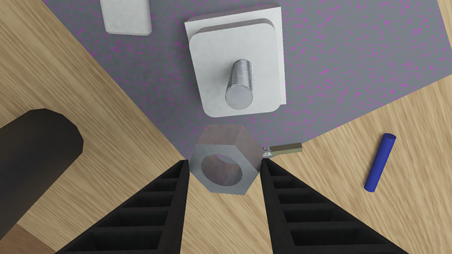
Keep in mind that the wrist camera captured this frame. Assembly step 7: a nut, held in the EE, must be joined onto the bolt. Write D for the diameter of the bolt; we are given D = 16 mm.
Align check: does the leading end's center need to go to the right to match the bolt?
Yes
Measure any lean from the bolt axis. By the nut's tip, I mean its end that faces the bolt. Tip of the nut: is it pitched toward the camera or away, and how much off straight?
Toward, 5.5°
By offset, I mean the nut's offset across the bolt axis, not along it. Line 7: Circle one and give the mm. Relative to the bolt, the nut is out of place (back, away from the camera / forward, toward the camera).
Back, away from the camera, 5.2 mm
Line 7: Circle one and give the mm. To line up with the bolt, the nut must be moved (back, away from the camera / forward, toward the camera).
Forward, toward the camera, 5.2 mm
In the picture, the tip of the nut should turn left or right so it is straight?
left
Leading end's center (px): (230, 149)
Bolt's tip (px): (238, 97)
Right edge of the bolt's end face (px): (251, 99)
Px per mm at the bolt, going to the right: 1.8
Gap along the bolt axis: 42.0 mm
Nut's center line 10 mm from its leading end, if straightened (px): (228, 163)
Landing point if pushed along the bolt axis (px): (236, 106)
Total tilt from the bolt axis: 10.8°
